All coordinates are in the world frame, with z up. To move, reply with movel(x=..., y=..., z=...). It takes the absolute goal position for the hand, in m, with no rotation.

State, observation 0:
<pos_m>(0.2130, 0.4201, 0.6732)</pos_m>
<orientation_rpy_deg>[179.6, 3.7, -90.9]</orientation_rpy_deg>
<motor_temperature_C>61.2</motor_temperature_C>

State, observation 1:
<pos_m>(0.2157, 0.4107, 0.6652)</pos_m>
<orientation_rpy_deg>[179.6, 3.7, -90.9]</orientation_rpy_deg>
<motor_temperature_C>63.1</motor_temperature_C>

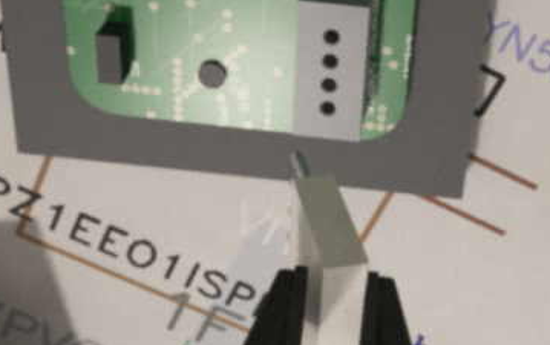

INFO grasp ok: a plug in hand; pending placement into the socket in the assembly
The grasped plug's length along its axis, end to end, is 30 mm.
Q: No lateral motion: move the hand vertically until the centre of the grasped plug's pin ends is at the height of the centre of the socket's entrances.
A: movel(x=0.2157, y=0.4107, z=0.6237)
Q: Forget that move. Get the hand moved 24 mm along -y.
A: movel(x=0.2157, y=0.3867, z=0.6652)
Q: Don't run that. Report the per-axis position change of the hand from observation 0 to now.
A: (0.0027, -0.0094, -0.0080)
